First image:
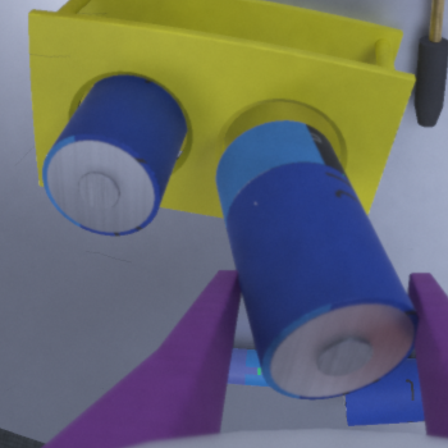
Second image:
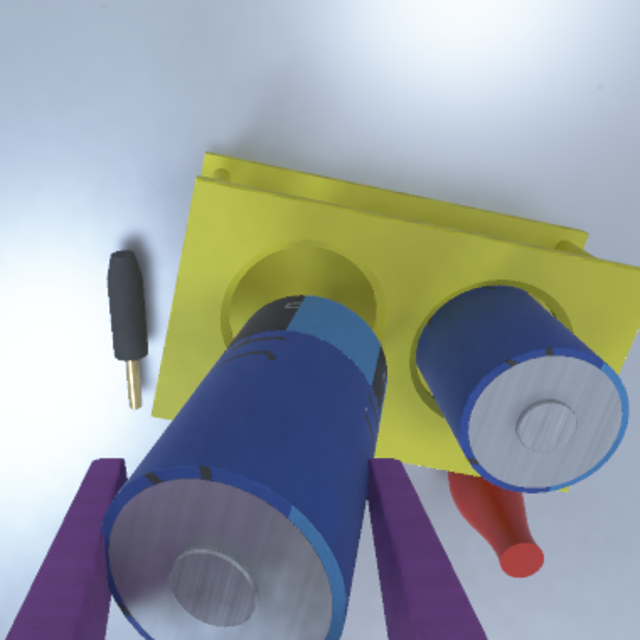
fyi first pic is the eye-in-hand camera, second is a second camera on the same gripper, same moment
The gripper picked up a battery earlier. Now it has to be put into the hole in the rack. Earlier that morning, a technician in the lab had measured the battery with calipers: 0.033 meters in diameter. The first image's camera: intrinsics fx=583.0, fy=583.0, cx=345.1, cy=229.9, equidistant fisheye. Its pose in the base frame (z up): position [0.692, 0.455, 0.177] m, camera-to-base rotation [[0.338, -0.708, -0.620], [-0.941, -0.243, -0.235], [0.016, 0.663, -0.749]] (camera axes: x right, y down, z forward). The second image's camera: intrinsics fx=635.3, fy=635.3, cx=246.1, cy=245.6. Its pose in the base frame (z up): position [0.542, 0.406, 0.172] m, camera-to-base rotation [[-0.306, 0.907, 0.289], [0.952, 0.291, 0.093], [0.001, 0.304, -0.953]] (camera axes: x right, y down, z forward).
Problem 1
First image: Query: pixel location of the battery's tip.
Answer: (276, 172)
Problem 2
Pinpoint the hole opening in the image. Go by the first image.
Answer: (280, 157)
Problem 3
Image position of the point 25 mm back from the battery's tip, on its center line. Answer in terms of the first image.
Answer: (298, 234)
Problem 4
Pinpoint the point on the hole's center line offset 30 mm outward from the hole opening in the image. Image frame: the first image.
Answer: (272, 224)
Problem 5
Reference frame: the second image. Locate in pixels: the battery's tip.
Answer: (309, 367)
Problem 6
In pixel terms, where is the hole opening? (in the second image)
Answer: (303, 320)
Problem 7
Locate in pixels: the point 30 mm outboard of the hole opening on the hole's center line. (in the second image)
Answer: (317, 386)
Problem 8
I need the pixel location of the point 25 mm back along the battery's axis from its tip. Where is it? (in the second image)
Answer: (281, 429)
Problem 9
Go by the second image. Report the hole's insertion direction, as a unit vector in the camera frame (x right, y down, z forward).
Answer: [0.00, -0.30, 0.95]
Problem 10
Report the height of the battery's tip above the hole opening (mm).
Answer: 14.1
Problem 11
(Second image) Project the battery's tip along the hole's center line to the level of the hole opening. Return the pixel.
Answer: (303, 338)
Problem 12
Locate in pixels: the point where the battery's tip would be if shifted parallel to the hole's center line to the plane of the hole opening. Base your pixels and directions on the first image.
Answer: (280, 143)
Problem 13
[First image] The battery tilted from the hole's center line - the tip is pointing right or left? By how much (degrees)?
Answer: 16.6 degrees left
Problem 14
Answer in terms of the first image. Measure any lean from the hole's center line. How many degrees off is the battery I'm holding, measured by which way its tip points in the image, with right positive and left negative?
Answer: -16.6°
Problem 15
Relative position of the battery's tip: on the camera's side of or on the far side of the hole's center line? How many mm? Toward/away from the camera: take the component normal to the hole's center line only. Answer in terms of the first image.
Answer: 4.6 mm to the camera's side
